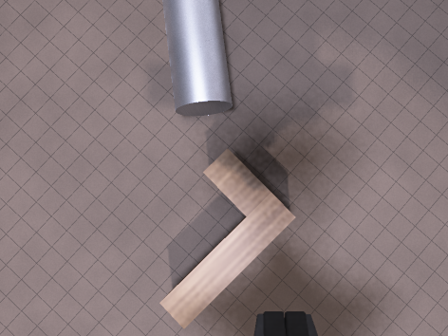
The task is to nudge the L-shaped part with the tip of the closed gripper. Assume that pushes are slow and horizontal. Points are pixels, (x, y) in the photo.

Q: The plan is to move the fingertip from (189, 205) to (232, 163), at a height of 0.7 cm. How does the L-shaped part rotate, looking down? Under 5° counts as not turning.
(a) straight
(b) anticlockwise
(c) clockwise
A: c
